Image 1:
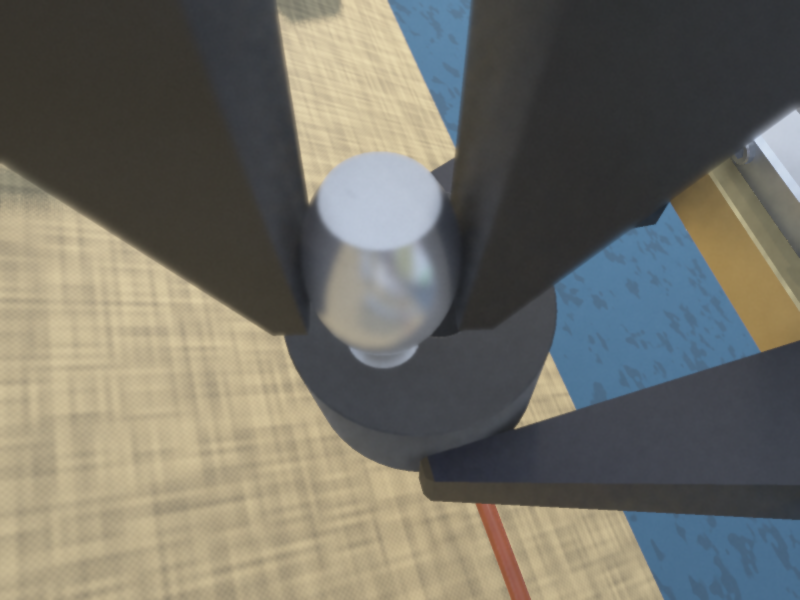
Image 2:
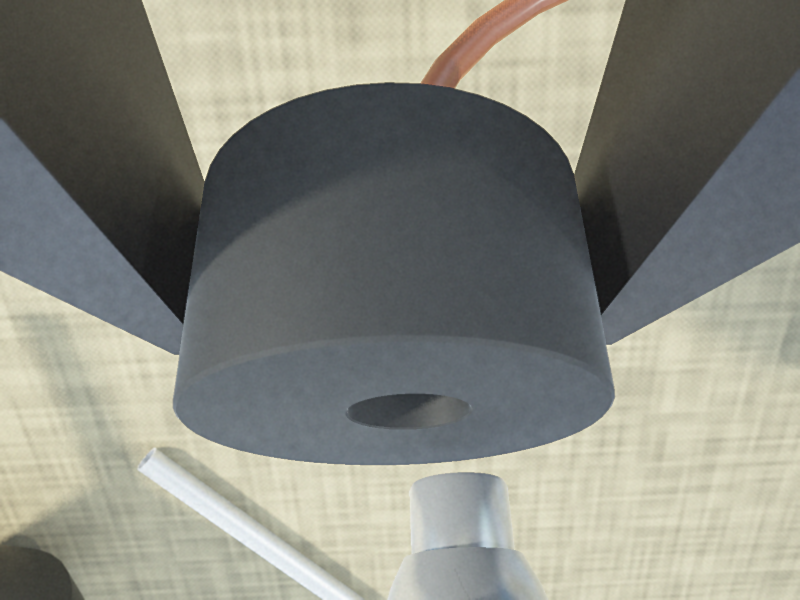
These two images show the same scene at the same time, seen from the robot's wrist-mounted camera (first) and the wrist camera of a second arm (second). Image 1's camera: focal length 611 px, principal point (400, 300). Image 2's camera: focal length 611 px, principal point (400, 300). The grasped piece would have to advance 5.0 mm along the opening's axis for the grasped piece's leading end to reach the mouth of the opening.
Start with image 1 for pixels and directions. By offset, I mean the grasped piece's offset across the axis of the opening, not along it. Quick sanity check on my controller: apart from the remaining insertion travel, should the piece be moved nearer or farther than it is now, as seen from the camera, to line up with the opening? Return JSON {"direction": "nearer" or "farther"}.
{"direction": "farther"}

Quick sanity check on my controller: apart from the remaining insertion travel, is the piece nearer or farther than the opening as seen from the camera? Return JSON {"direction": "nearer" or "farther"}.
{"direction": "nearer"}

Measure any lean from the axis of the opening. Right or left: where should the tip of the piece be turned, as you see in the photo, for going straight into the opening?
right

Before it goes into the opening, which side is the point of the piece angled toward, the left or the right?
It's angled toward the left.

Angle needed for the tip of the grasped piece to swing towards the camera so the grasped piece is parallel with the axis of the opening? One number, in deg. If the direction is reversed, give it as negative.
-1
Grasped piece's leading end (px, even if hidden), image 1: (383, 335)
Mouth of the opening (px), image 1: (439, 301)
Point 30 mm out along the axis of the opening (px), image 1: (436, 175)
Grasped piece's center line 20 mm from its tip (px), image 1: (381, 258)
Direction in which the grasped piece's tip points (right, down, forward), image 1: [-0.01, 0.48, 0.88]
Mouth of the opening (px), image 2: (408, 413)
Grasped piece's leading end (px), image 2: (458, 484)
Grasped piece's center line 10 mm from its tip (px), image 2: (465, 589)
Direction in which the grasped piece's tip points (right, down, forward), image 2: [-0.02, -0.85, 0.52]
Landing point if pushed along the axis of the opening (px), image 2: (454, 437)
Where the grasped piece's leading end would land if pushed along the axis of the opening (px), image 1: (386, 349)

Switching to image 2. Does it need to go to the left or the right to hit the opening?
left
